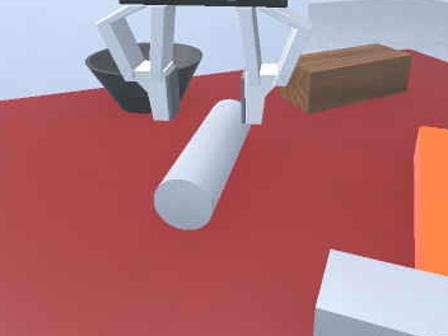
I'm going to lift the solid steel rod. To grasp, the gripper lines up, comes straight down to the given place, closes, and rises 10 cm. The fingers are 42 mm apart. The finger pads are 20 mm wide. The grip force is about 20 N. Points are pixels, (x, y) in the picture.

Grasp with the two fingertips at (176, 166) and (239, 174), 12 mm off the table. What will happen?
It's held firmly, and lifts cleanly.
